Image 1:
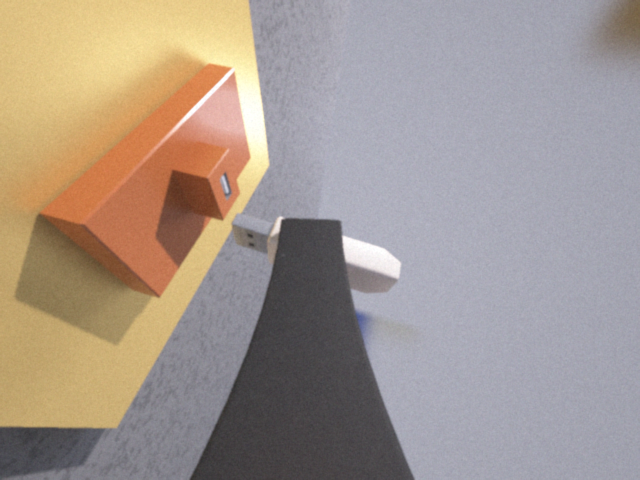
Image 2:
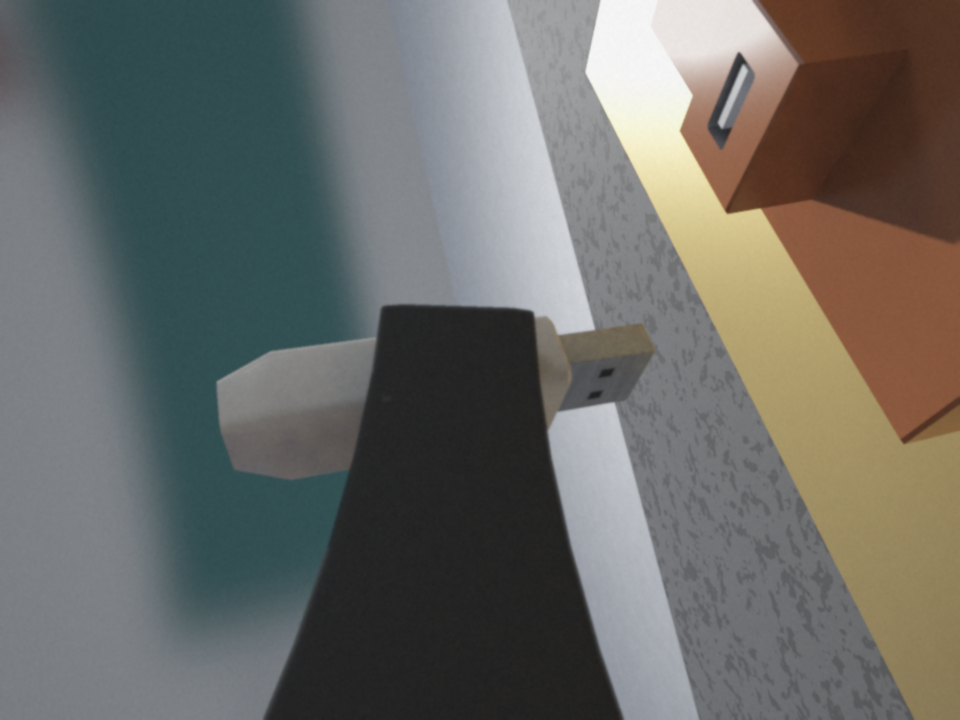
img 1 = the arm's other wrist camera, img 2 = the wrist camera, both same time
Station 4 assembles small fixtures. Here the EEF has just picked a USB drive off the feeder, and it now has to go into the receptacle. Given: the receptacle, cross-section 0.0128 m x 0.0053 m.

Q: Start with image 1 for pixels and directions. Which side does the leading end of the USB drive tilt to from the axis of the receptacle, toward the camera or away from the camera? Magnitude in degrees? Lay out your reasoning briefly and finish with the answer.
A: Leading end at (236, 229)
50 mm back along its center line: (391, 277)
If it were straight, that would be at (396, 271)
The difference has a component of 2.6 px away from the camera
At about 0.68 px/mm, that's 2.6 / 0.68 = 3.8 mm
Its back end leans asin(3.8 / 50) = 4° that way, so its leading end points toward the camera
So: Toward, 4 degrees
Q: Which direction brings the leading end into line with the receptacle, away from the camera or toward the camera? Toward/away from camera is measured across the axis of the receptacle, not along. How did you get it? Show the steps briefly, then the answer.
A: Image 1: leading end at (236, 229), receptacle at (226, 186)
Image 2: leading end at (635, 363), receptacle at (729, 102)
Let g be the gap along the axis, d the offset away from image 1's camera, and s the offset downward in image 1
s ≈ 13.8 mm
In image 1 it looks 5.4 mm out along the axis: 0.89 g + 0.45 d - 0.03 s = 5.4
In image 2 it looks 30.2 mm across the axis (down is positive): -0.99 d + 0.12 s = 30.2
Solving: g = 21.1 mm, d = -28.8 mm
So: Away
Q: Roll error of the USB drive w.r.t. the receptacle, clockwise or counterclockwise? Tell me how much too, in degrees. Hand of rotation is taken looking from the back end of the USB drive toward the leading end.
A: Counterclockwise, 2 degrees
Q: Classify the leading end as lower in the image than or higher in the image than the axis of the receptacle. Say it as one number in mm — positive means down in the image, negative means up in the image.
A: 13.8
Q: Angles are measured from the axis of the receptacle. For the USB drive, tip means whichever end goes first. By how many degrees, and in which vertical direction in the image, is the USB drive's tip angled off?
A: 3° up
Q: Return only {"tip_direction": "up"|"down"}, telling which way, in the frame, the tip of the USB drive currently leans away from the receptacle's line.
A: {"tip_direction": "up"}
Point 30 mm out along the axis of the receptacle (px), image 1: (294, 203)
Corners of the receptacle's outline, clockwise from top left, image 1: (225, 170), (232, 193), (226, 201), (219, 179)
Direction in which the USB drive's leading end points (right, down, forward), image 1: [-0.95, -0.30, 0.03]
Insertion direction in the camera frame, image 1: [-0.96, -0.25, 0.11]
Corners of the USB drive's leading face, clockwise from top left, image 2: (643, 321), (657, 351), (627, 401), (615, 373)
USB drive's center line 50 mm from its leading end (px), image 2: (231, 426)
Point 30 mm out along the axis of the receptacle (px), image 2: (517, 133)
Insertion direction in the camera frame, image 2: [0.97, -0.19, 0.17]
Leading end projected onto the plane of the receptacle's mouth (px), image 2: (778, 333)
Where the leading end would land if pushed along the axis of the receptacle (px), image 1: (175, 212)
